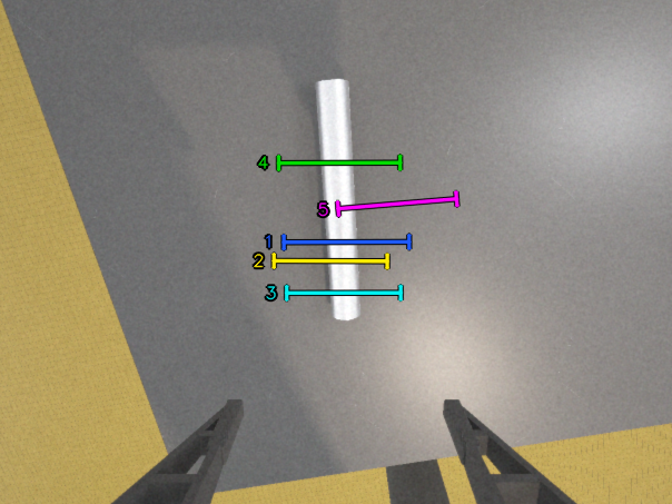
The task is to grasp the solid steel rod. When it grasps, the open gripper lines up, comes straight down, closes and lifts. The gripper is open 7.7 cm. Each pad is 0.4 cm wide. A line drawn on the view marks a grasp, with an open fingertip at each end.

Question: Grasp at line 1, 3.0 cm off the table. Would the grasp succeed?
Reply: No
